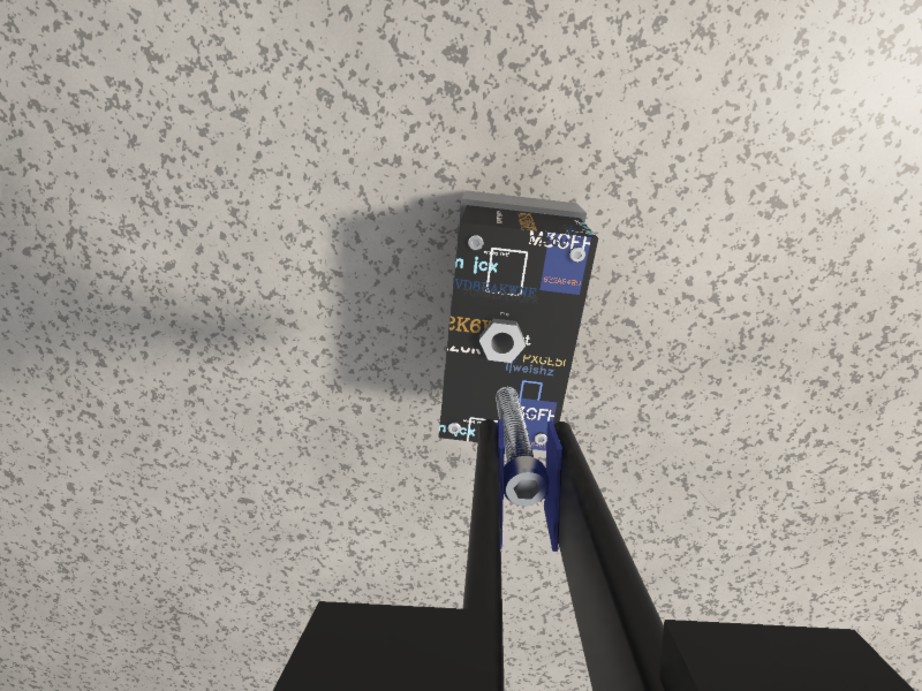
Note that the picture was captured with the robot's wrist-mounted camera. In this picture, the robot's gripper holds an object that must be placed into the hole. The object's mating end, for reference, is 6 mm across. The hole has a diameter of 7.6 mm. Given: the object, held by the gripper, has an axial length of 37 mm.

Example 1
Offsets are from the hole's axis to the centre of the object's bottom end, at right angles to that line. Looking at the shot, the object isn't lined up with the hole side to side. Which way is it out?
Right
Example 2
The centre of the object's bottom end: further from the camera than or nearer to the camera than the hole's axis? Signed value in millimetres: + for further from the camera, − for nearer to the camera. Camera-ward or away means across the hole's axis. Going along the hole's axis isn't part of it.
0.0
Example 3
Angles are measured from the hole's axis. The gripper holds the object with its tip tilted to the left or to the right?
The tip is tilted to the left.
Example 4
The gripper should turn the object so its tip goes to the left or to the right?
So the tip goes to the right.
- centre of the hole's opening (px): (502, 343)
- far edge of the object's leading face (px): (507, 405)
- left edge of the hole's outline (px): (490, 343)
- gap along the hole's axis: 35.3 mm
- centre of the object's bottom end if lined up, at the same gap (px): (503, 396)
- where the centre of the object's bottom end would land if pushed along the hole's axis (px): (504, 343)
